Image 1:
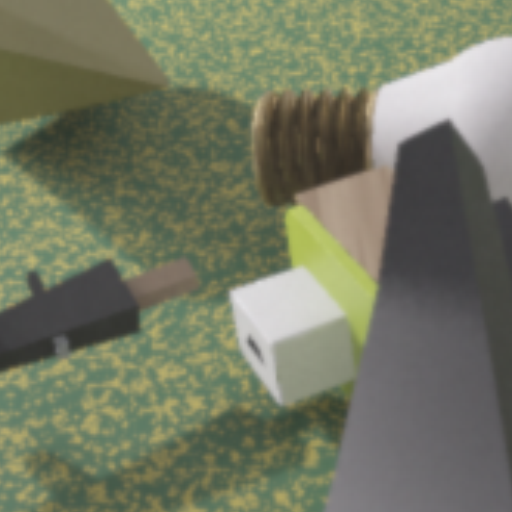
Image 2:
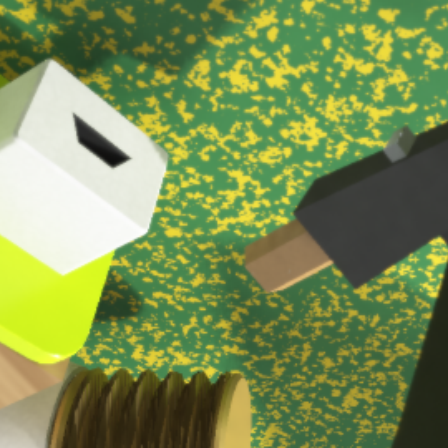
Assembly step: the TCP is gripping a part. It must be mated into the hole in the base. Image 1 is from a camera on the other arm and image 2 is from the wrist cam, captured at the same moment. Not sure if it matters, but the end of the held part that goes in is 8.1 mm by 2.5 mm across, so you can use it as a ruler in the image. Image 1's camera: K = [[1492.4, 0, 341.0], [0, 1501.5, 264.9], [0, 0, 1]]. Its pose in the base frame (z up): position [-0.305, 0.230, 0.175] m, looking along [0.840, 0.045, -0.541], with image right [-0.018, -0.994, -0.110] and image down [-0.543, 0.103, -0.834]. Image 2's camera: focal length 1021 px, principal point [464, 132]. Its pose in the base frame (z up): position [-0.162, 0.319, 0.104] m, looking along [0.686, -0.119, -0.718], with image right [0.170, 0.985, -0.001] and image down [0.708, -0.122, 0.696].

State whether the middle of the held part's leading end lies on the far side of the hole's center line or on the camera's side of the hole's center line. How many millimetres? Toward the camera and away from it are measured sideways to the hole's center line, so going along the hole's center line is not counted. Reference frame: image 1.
21.1 mm to the far side

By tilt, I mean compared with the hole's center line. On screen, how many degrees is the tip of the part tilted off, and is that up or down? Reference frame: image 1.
2°, up

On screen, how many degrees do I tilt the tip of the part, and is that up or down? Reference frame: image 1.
2°, down

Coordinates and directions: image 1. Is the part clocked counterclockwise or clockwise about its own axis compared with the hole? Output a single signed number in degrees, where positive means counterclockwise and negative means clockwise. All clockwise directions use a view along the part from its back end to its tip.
-20

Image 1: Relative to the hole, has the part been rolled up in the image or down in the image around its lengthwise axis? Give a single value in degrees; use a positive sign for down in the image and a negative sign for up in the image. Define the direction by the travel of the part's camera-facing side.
20

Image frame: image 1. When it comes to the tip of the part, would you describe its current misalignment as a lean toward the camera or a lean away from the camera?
Away

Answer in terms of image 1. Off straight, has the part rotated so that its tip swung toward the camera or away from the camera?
Away from the camera

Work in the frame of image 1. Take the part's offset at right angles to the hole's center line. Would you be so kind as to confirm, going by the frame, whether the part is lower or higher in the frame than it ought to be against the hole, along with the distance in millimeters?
Higher, 18.1 mm

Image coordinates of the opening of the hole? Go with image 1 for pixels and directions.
[255, 348]

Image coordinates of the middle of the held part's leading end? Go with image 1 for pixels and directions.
[191, 269]

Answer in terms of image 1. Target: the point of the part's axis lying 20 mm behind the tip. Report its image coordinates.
[97, 305]

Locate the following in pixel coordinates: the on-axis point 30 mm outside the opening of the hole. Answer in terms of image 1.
[100, 404]

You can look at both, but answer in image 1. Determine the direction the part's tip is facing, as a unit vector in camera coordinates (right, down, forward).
[0.87, -0.34, 0.35]

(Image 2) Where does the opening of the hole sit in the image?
[99, 145]

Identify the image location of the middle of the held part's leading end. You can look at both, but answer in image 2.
[259, 274]

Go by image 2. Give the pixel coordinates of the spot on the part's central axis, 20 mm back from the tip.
[369, 215]

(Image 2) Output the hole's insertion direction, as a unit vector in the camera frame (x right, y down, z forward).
[-0.83, 0.40, 0.39]

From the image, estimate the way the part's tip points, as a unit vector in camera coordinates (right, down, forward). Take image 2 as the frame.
[-0.79, 0.44, 0.43]

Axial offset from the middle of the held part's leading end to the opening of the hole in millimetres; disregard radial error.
2.1 mm

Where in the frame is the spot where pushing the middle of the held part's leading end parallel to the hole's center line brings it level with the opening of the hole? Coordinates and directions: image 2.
[247, 279]

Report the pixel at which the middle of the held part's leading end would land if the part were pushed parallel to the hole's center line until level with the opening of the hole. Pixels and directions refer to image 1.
[200, 266]

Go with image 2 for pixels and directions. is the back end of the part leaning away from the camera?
no
